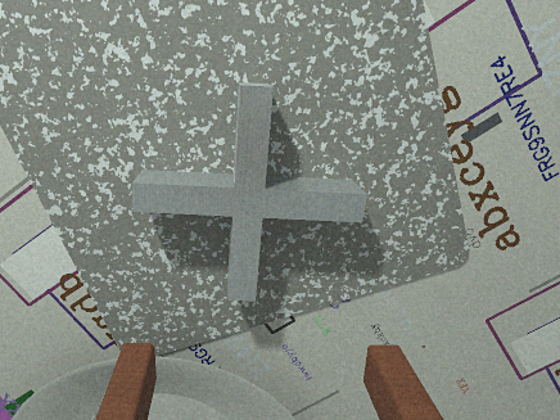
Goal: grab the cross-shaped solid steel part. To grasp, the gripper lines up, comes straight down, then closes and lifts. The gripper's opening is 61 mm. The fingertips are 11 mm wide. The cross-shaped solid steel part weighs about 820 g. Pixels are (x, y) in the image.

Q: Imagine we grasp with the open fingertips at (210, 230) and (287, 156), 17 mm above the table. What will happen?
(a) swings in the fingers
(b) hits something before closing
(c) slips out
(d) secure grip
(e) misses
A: d
